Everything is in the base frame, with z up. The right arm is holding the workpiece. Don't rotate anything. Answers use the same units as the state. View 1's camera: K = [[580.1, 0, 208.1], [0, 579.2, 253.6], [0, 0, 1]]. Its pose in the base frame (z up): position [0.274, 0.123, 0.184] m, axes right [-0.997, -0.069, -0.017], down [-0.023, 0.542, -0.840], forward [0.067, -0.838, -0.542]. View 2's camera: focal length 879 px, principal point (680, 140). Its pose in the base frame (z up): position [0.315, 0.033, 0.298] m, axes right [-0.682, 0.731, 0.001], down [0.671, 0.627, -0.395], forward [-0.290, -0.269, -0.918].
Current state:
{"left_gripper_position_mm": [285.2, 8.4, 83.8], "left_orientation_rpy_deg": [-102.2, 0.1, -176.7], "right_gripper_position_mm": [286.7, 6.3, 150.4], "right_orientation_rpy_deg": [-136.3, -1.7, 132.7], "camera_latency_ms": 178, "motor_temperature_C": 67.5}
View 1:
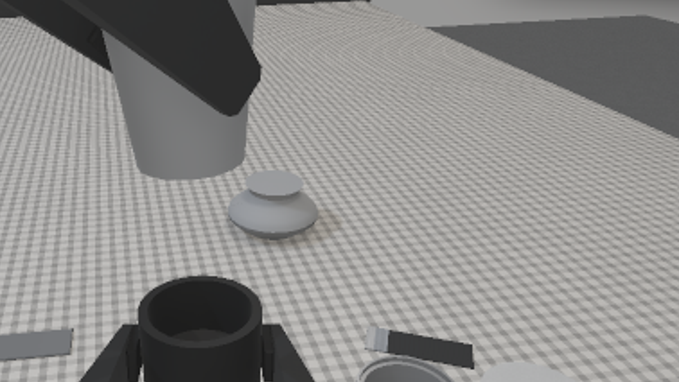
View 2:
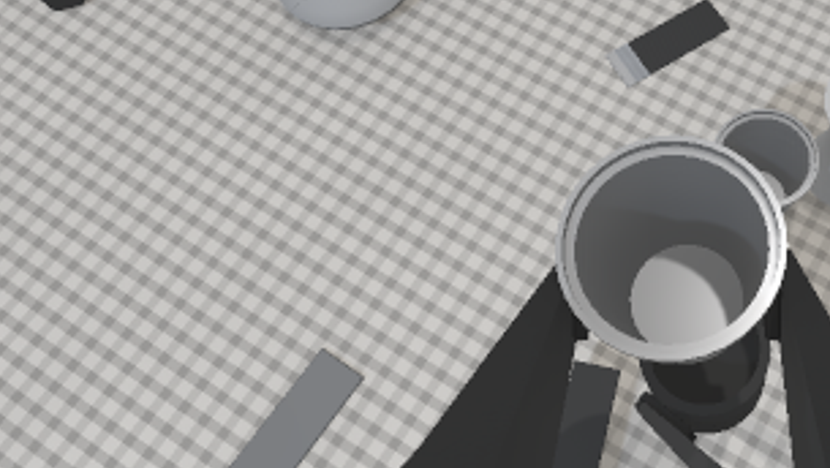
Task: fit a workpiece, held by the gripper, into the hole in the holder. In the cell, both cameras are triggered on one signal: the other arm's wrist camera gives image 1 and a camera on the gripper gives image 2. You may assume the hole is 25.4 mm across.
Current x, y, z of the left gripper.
[285.2, 8.4, 83.8]
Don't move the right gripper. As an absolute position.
[286.7, 6.3, 150.4]
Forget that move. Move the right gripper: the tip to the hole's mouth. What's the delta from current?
[-1.4, 4.4, -37.0]
